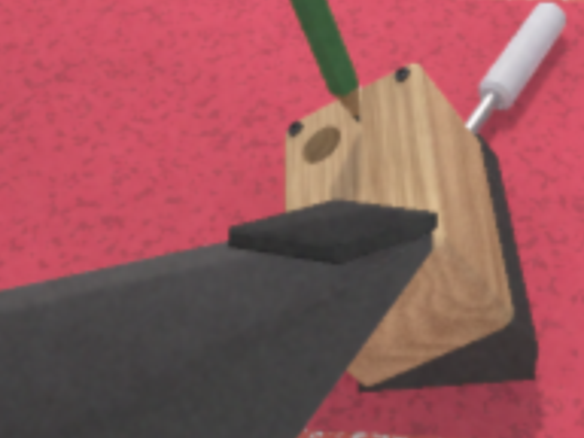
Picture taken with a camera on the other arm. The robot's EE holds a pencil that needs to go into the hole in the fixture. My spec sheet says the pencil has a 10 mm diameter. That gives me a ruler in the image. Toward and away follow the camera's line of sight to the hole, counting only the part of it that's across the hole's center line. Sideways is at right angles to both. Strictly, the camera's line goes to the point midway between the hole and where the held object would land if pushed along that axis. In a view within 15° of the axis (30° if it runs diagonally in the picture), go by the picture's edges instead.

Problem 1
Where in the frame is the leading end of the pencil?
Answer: (359, 121)
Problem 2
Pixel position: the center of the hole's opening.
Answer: (321, 144)
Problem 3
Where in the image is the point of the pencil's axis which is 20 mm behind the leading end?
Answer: (339, 74)
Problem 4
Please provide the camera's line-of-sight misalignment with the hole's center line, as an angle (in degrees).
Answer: 54
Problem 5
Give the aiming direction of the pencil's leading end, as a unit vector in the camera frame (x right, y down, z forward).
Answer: [0.24, 0.75, 0.62]
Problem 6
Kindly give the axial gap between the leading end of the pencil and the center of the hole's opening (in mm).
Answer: 2.2
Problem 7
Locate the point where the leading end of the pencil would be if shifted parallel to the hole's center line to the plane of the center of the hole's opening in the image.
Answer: (363, 126)
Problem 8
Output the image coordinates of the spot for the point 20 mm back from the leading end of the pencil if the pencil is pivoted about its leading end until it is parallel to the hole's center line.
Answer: (322, 79)
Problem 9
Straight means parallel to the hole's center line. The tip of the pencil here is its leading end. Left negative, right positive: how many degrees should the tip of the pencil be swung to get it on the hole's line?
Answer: 13°
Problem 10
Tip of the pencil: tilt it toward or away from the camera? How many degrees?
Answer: Toward, 9°
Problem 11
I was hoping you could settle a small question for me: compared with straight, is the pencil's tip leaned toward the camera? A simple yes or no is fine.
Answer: No
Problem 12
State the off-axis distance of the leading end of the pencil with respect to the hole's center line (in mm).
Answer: 14.8
